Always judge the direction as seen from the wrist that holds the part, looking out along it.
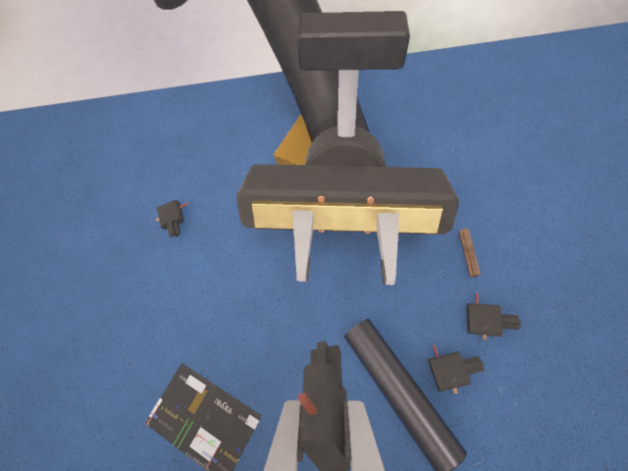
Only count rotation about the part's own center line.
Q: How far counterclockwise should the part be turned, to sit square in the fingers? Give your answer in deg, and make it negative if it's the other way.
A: -19
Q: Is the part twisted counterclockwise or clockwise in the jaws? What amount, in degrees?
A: Counterclockwise, 19°
